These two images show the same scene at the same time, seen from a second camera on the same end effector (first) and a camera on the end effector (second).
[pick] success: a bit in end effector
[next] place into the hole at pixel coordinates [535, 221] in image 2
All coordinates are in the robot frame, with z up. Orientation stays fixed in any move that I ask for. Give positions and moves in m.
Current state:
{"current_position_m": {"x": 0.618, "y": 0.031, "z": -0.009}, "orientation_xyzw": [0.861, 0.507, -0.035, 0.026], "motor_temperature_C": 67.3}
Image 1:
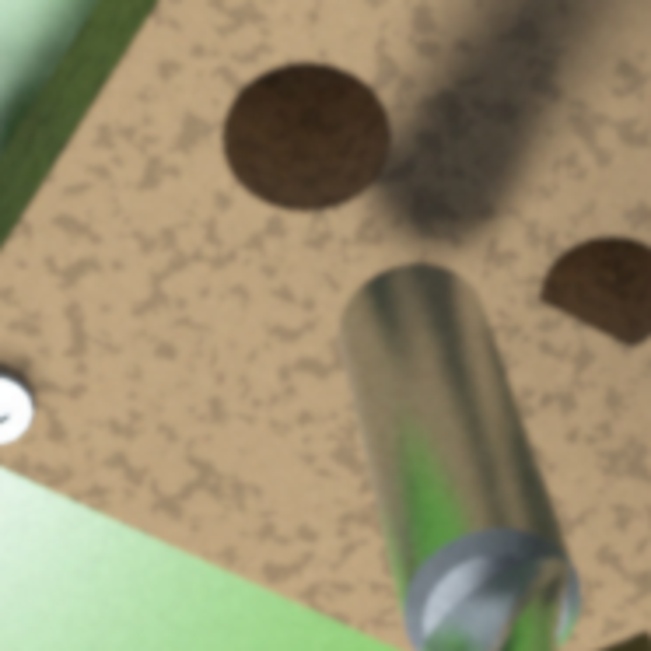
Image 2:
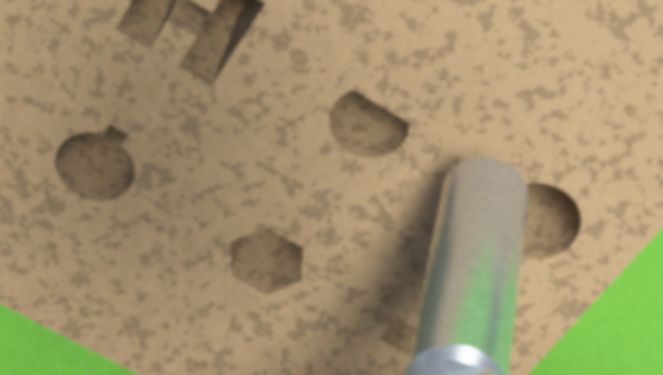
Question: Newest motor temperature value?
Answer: 67.3 C

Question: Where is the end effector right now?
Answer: {"x": 0.618, "y": 0.031, "z": -0.009}

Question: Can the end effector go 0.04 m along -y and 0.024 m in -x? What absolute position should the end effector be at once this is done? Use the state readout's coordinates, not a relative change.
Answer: {"x": 0.594, "y": -0.009, "z": -0.009}
